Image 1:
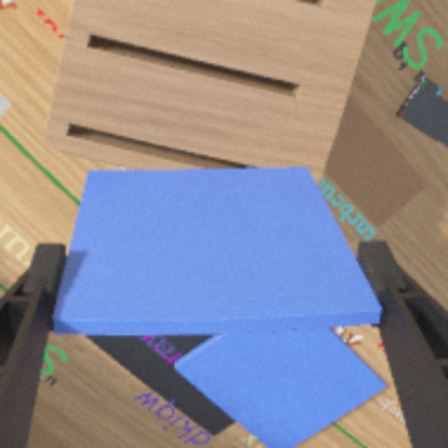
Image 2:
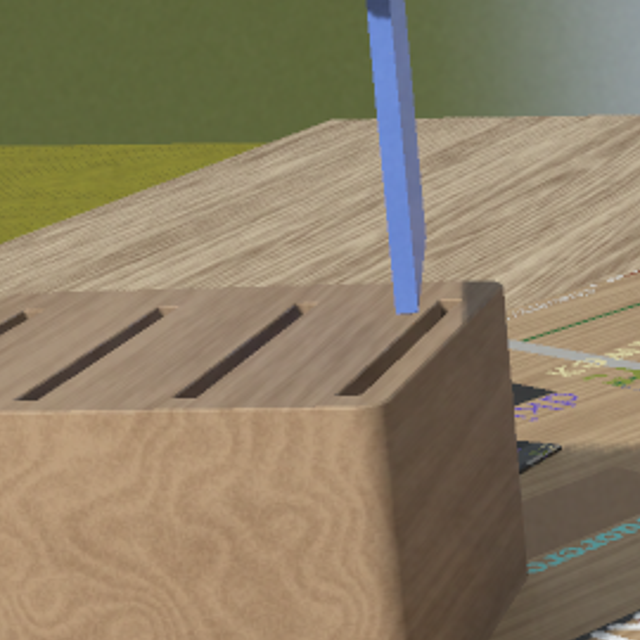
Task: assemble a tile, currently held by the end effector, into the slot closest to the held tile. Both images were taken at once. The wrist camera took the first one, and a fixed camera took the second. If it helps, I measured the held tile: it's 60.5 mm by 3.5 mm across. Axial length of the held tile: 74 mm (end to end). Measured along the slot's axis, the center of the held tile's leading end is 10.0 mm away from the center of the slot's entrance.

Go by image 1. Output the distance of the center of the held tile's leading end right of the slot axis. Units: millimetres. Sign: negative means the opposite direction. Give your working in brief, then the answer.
Leading end at (198,174), slot at (171,154)
Gap along the axis ≈ 10.0 mm
Pushed straight in, it lands at (197,161)
Its miss has a component of 24.9 px right
Scale that way ≈ 3.47 px/mm
Offset = 24.9 / 3.47 = 7.2 mm
Answer: 7.2
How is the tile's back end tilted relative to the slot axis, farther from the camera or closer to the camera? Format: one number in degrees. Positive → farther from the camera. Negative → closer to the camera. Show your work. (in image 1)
If it were straight, the tile would be seen about 22° from end-on
It's seen about 23° from end-on
Its back end leans 23 - 22 = 1° farther from the camera, so its leading end points closer to the camera
Answer: 1
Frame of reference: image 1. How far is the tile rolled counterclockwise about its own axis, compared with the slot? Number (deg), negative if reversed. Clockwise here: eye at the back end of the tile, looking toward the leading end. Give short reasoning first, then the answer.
Across its leading end, its midline runs from (88,175) to (306,171)
Matched to the slot, that would run from (91,150) to (301,196)
So it's rolled about 14° counterclockwise
Answer: 14
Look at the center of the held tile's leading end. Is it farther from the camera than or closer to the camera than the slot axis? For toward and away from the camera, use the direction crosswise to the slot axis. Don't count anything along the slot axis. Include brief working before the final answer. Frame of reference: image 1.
Image 1: leading end at (198,174), slot at (171,154)
Image 2: leading end at (412,274), slot at (403,343)
Let g be the gap along the axis, d the offset away from image 1's camera, and s the offset to the right in image 1
s ≈ 7.2 mm
In image 1 it looks 5.8 mm out along the axis: 0.35 g + 0.93 d - 0.05 s = 5.8
In image 2 it looks 11.5 mm out along the axis: 0.97 g + 0.24 s = 11.5
Solving: g = 10.1 mm, d = 2.8 mm
Answer: Farther
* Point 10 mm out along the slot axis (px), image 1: (171,167)
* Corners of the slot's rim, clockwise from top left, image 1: (69,123), (274,171), (270,182), (67,136)
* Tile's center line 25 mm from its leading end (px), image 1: (203,213)
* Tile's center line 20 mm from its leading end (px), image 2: (401,156)
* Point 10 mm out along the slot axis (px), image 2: (397,285)
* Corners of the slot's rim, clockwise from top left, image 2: (336,395), (439,299), (460,299), (360,394)
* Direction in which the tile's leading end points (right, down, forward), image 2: [0.08, 0.97, 0.23]
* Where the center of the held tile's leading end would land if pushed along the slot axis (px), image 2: (417,331)
